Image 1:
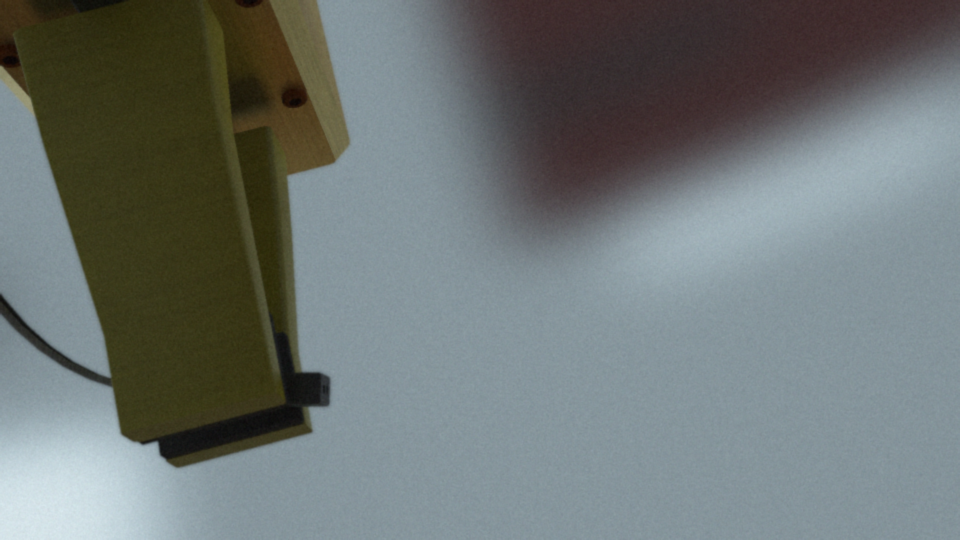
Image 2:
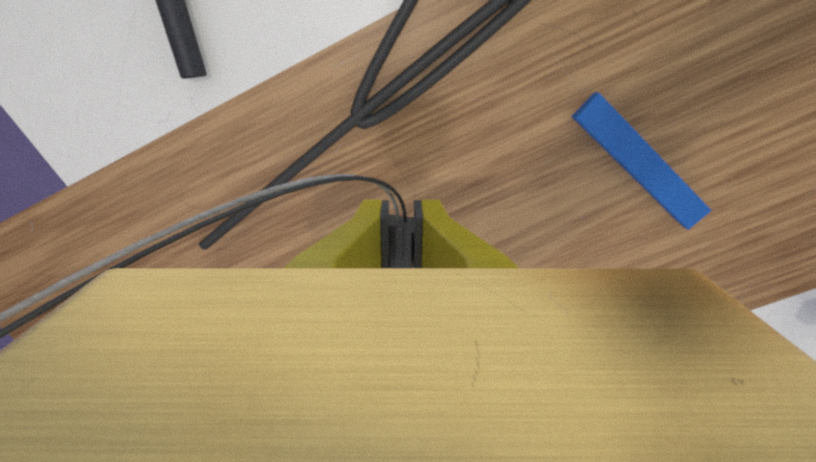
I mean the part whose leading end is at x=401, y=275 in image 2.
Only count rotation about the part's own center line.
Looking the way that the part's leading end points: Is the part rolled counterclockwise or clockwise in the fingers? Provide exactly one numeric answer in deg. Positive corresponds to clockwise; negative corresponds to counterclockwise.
11
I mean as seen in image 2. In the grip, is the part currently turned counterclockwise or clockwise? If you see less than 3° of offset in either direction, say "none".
Clockwise
